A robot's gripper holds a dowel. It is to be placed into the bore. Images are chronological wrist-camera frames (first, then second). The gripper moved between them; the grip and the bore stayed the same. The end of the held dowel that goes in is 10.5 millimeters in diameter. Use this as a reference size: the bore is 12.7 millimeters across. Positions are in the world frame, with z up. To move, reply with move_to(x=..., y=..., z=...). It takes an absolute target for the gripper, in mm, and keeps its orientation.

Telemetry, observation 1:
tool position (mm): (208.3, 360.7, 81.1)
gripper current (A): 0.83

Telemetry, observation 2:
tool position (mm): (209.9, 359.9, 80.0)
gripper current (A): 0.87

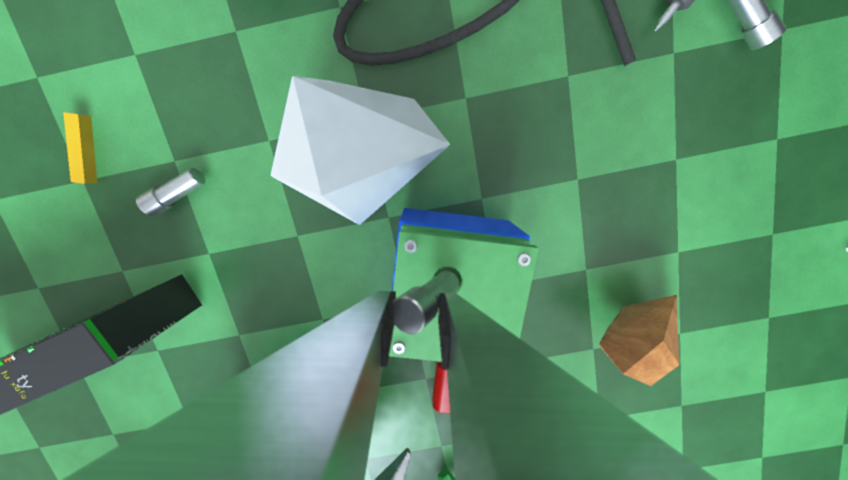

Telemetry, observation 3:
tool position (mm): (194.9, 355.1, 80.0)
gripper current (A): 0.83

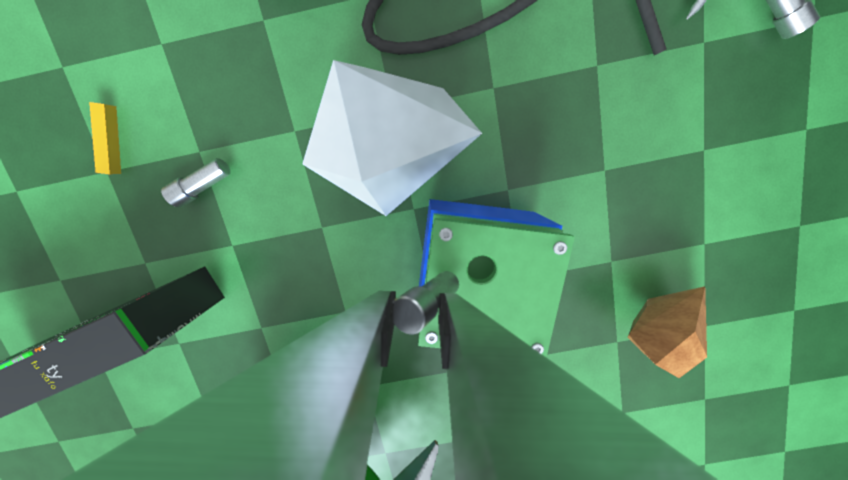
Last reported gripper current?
0.83 A

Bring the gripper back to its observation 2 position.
move_to(x=209.9, y=359.9, z=80.0)
